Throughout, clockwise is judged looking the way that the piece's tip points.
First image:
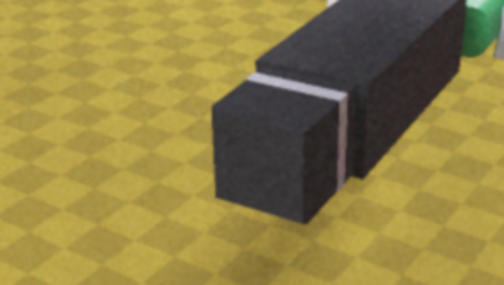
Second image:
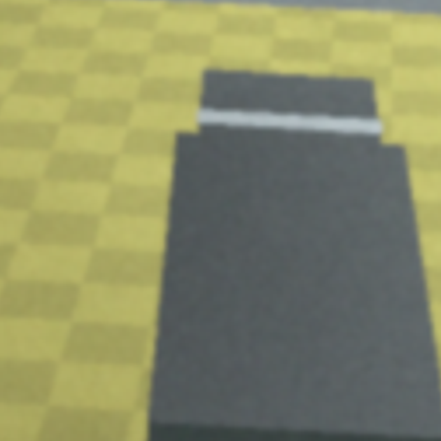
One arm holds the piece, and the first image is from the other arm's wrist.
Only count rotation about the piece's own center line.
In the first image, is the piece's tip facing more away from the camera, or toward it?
Toward
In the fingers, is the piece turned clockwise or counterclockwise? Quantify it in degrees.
5.0° clockwise
